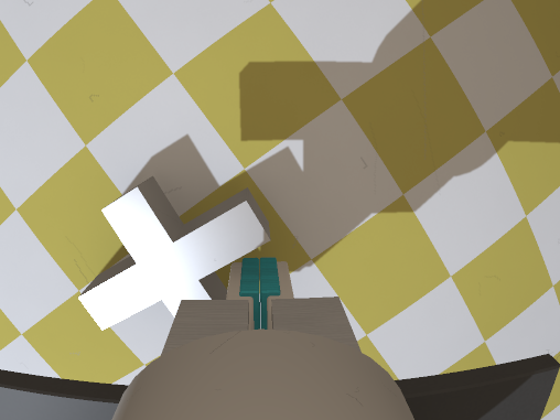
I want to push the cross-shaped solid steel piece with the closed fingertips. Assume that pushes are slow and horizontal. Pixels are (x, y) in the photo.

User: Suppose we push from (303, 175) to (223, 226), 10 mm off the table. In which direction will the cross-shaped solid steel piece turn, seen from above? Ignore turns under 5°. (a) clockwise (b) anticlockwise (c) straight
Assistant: c
